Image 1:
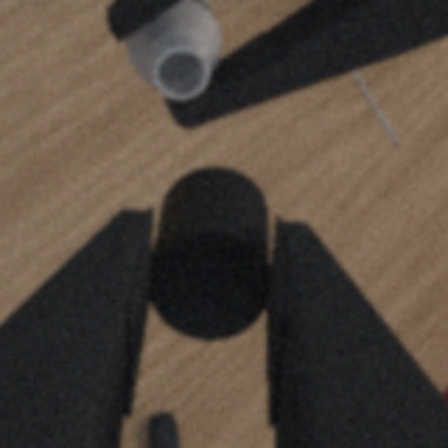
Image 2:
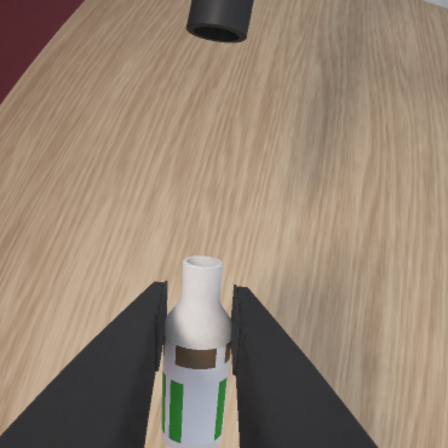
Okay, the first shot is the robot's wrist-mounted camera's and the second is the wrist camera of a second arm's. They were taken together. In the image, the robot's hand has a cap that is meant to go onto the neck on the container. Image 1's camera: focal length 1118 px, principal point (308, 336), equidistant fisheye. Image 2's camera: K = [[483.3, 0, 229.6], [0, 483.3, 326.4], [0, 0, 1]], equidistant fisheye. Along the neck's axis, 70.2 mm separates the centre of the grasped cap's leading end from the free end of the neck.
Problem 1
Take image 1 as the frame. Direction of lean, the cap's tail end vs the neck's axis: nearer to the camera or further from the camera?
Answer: Nearer
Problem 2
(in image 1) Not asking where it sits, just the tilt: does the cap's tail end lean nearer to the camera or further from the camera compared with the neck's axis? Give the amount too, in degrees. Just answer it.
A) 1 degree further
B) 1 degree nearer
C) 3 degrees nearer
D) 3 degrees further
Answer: C
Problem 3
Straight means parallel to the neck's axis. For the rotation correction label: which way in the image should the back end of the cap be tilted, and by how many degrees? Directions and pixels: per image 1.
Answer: Right, 8°
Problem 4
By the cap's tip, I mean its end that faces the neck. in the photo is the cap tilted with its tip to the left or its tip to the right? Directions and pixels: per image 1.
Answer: right
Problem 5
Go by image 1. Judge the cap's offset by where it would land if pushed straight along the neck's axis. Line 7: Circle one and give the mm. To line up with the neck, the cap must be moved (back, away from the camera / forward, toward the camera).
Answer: Forward, toward the camera, 2.0 mm
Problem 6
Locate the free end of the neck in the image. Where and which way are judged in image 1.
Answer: (181, 73)
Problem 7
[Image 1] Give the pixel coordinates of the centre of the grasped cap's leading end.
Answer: (214, 215)
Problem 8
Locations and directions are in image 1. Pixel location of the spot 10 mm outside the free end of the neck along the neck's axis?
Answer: (185, 87)
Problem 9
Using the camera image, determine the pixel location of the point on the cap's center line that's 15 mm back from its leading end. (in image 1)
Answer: (211, 256)
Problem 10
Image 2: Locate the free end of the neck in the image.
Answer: (203, 261)
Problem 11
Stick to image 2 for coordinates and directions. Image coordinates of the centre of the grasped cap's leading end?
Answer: (216, 34)
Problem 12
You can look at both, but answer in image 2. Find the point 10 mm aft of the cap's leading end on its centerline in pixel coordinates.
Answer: (222, 4)
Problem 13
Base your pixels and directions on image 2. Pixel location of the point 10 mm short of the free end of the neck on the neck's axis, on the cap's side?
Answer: (205, 230)
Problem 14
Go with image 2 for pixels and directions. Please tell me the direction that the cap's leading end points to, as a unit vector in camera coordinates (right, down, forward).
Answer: [-0.17, 0.94, 0.30]
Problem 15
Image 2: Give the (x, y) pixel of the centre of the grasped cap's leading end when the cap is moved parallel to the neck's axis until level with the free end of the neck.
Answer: (197, 260)
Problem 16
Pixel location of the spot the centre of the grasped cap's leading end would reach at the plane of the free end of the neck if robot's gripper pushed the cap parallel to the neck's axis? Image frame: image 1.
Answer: (181, 82)
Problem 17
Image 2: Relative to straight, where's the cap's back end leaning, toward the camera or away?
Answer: It's leaning away from the camera.
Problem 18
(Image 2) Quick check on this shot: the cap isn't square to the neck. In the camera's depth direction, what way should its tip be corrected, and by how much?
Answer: Away from the camera, 6°
